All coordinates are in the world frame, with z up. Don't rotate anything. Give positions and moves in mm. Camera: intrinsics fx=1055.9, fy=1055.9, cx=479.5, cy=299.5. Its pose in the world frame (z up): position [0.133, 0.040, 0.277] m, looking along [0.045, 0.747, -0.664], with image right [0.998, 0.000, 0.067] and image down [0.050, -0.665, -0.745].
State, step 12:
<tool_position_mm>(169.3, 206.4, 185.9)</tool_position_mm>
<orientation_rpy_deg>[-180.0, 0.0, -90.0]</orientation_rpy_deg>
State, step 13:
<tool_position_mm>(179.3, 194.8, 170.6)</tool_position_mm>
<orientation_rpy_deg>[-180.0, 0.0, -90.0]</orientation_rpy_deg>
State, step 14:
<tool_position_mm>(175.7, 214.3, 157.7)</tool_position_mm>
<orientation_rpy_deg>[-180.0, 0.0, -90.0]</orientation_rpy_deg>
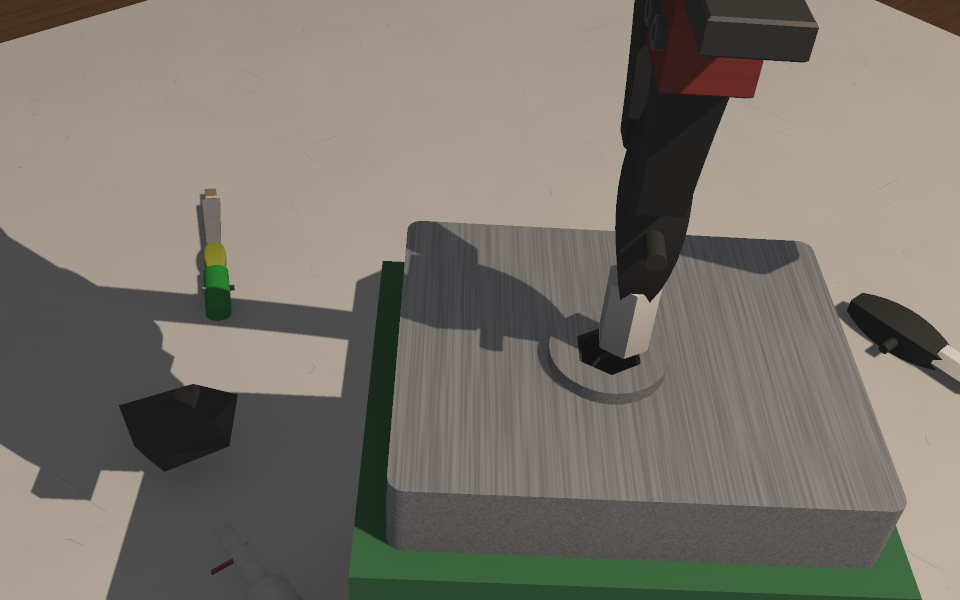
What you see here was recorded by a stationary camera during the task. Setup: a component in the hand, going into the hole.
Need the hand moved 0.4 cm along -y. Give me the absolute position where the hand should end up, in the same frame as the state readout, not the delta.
(175.7, 210.3, 157.7)
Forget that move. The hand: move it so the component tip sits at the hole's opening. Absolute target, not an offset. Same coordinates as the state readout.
(173.0, 214.4, 154.5)
